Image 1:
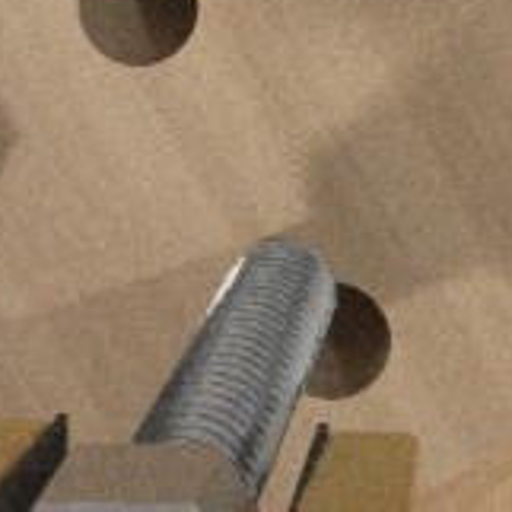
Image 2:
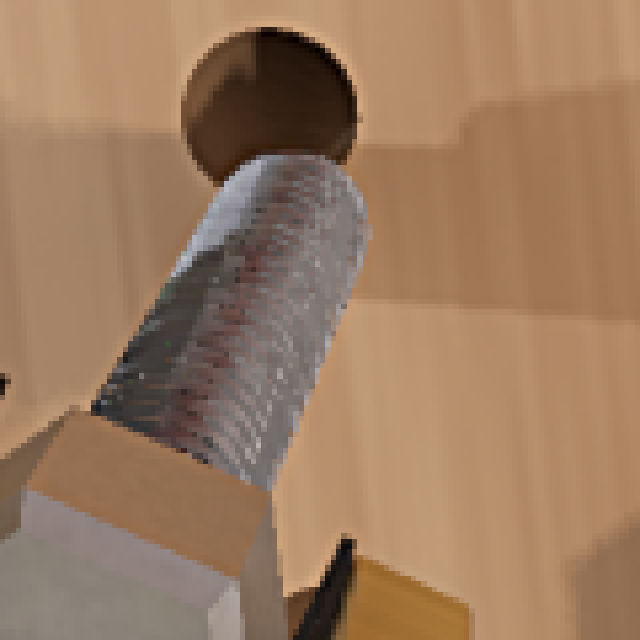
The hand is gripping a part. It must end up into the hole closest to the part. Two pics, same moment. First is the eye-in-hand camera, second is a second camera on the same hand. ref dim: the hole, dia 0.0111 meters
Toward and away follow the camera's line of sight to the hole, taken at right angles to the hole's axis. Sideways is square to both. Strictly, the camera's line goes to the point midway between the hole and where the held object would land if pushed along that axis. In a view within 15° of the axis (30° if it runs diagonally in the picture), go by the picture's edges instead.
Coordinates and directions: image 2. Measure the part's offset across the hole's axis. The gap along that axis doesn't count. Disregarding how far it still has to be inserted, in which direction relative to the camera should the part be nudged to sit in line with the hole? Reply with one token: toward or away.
toward
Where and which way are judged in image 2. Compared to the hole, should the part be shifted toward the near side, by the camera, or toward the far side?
Toward the near side, 4.8 mm.
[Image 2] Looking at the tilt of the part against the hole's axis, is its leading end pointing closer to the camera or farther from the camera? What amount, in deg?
0.0°
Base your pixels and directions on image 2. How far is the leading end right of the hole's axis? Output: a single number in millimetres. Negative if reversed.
4.5
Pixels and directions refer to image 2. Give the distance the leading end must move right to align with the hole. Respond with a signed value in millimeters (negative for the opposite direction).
-4.5
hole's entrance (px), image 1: [330, 341]
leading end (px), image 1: [283, 291]
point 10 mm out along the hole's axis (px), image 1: [312, 391]
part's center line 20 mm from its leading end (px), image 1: [233, 393]
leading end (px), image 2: [292, 227]
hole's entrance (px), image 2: [270, 115]
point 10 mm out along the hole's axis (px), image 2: [235, 172]
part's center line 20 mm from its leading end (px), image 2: [220, 370]
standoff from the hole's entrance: 1.6 mm
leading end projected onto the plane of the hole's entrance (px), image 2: [297, 217]
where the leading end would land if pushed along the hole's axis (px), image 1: [286, 284]
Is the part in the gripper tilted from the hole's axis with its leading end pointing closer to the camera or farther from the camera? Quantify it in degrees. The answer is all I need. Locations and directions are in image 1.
0.0°
